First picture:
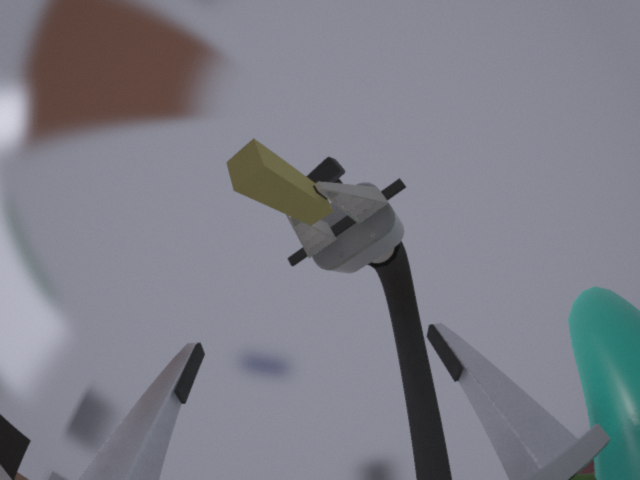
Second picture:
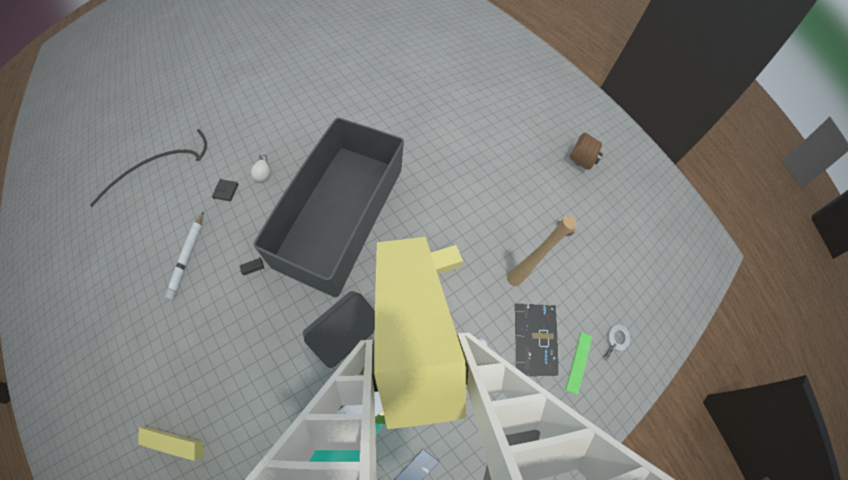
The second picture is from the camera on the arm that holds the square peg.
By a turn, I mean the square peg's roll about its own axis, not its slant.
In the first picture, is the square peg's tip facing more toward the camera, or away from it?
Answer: toward
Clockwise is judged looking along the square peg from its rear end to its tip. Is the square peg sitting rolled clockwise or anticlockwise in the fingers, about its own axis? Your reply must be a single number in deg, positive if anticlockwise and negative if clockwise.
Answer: 4
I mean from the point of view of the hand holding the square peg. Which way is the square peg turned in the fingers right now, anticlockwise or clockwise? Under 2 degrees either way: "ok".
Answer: anticlockwise
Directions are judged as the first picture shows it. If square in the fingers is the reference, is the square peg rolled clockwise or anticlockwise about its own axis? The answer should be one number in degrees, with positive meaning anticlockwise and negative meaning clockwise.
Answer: -4
